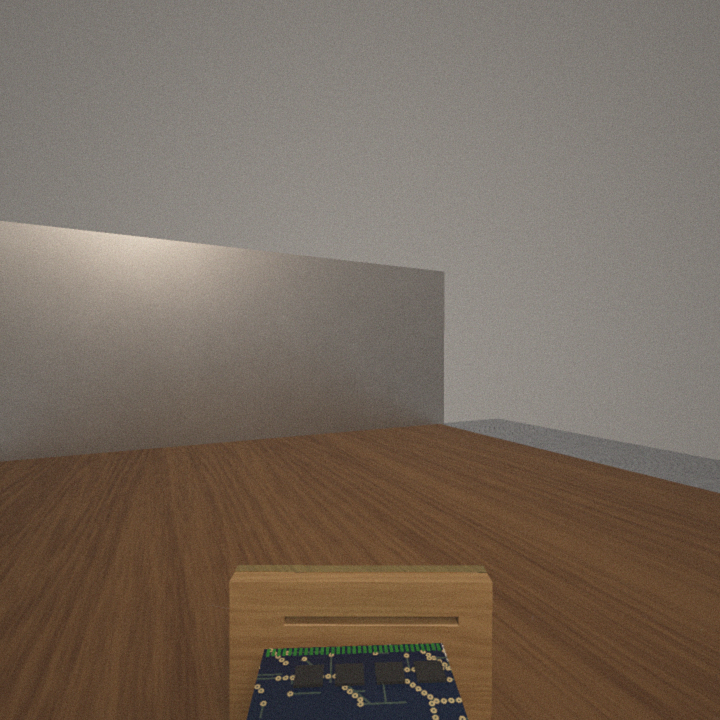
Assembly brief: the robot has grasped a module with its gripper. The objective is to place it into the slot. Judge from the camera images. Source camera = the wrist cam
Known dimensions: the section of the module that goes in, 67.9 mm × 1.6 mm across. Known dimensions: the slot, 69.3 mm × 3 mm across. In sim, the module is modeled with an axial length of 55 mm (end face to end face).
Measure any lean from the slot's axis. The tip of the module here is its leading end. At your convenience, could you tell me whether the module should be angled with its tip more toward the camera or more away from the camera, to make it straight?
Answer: Away

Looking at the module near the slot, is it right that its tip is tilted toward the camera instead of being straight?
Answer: Yes

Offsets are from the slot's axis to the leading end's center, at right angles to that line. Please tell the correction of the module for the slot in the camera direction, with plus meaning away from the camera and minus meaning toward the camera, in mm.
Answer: -5 mm

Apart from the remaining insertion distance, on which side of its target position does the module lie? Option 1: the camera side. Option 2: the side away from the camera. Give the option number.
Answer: 2

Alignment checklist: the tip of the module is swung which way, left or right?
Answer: left

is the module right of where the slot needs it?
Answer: no

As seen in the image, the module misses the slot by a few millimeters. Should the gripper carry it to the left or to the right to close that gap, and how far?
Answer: To the right, 7 mm
